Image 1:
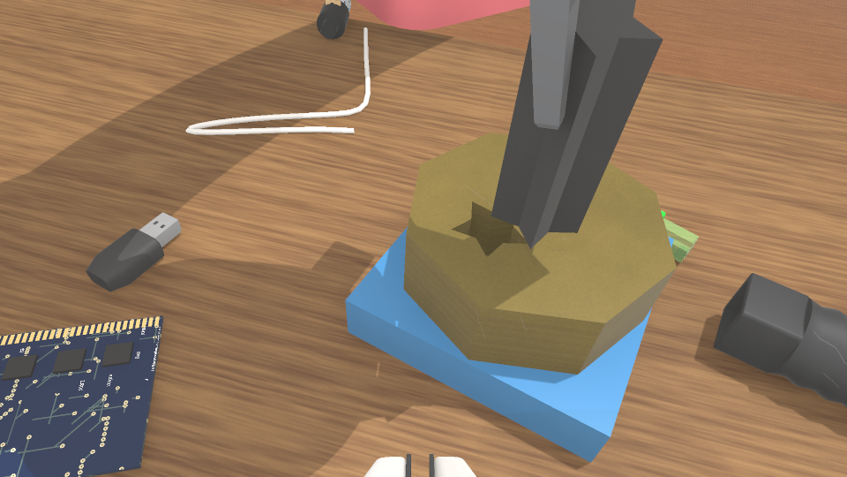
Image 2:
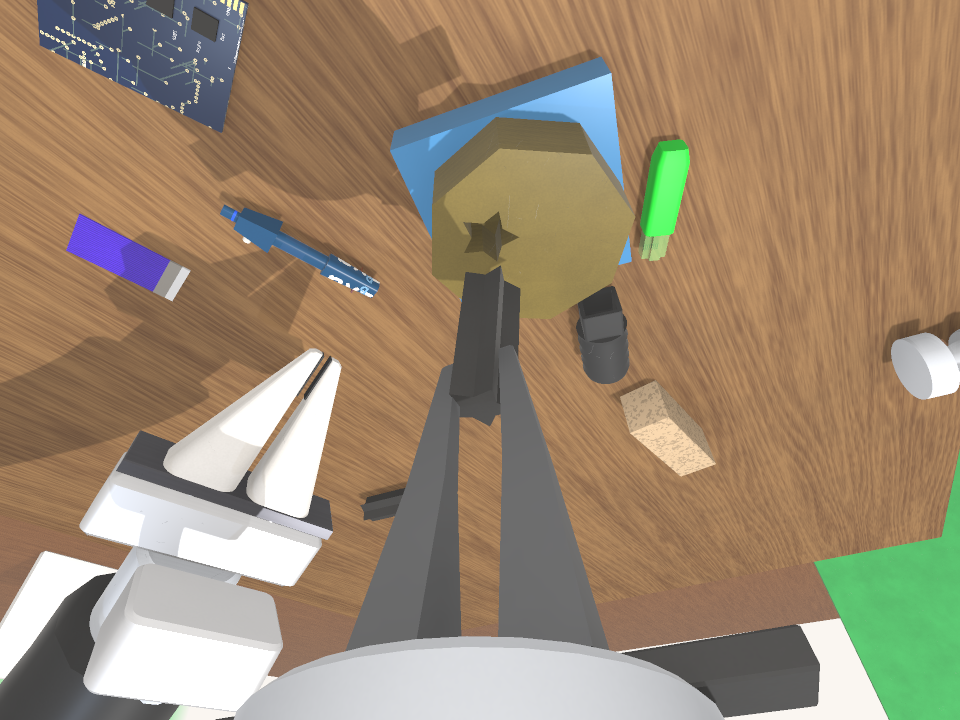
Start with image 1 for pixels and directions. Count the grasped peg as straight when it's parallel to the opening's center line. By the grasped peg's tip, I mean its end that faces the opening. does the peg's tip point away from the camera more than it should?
yes

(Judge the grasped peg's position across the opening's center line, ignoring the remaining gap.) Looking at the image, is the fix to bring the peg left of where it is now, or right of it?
The fix is to bring it left.

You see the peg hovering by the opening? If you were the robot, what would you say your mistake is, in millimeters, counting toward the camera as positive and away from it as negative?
+6.3 mm

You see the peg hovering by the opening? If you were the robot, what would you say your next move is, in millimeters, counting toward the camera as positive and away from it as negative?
-6.3 mm

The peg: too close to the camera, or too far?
Too close
